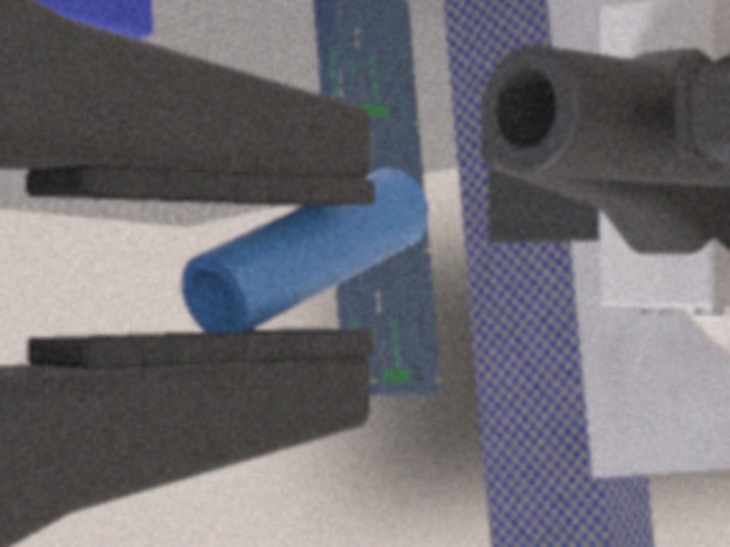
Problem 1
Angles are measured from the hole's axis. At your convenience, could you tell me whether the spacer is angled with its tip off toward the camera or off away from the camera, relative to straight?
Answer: Away

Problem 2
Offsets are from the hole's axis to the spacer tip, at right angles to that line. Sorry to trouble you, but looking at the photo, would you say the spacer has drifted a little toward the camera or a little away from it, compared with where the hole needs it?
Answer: away

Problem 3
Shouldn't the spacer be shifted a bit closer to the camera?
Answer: Yes

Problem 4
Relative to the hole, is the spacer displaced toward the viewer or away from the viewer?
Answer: Away from the viewer

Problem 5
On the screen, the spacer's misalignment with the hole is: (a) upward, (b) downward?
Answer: (b) downward

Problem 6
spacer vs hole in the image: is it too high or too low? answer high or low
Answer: low

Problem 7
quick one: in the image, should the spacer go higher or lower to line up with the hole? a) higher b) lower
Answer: a

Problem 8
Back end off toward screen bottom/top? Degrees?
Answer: Toward screen bottom, 18°
